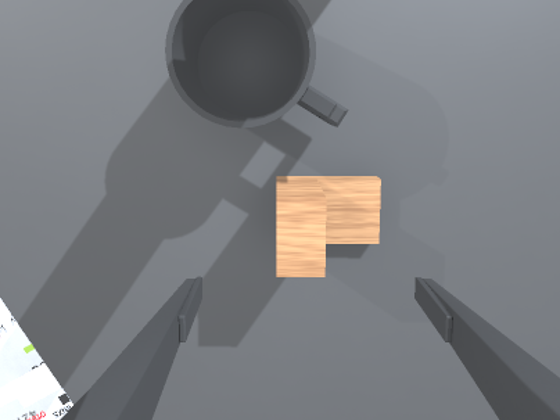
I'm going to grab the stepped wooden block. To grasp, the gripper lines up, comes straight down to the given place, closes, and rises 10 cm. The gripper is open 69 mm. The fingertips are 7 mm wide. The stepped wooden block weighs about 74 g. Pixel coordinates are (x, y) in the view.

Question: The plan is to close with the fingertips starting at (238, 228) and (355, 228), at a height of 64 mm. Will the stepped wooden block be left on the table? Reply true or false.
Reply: false
